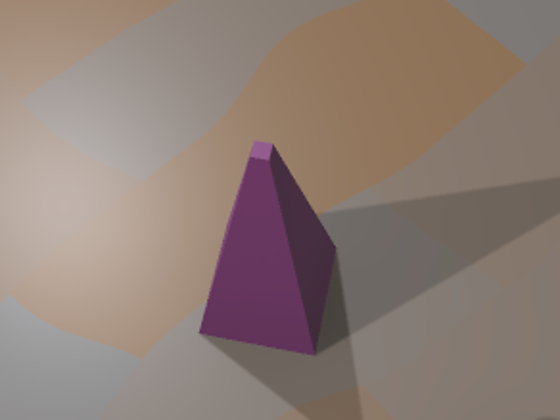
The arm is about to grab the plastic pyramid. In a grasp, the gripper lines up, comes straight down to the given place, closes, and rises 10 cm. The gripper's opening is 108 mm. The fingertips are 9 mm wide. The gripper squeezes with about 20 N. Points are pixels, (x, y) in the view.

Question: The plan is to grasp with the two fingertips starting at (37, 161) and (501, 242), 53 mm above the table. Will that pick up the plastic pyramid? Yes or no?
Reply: Yes
